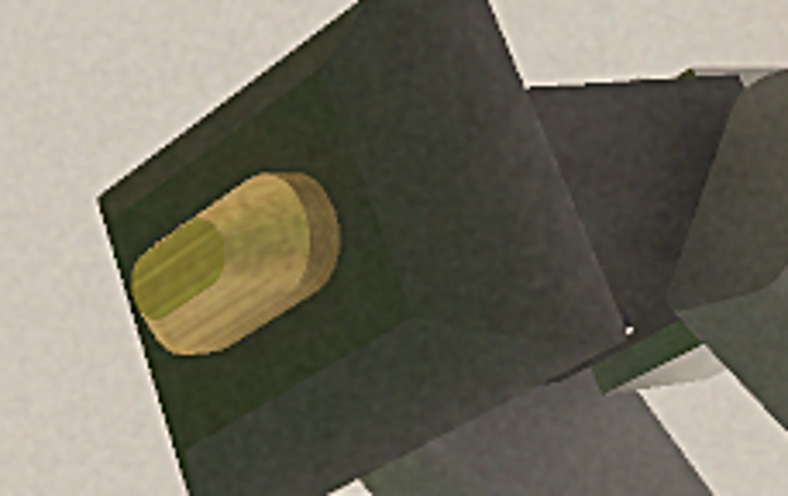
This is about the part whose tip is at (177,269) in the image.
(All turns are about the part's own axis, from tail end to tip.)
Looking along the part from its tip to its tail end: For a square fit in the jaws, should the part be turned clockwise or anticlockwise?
clockwise
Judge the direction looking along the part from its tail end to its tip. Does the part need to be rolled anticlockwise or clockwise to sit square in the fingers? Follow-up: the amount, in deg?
11° anticlockwise
